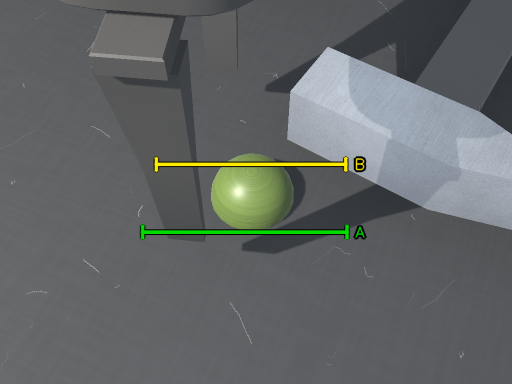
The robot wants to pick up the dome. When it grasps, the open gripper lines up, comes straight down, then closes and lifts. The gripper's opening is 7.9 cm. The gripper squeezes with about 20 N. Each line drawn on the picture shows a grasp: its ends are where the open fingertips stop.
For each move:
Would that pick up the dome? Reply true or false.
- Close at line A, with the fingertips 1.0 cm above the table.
false
